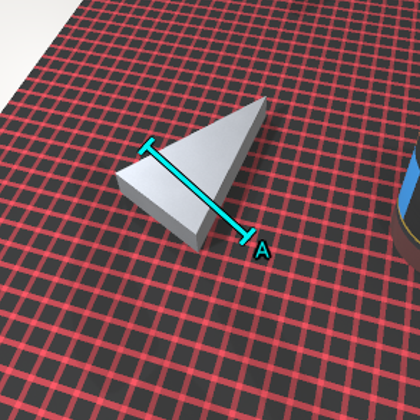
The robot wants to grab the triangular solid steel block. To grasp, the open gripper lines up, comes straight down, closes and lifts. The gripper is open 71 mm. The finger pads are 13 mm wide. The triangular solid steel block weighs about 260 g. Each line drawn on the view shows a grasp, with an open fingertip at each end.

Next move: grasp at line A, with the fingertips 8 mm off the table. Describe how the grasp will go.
It's held firmly, and lifts cleanly.
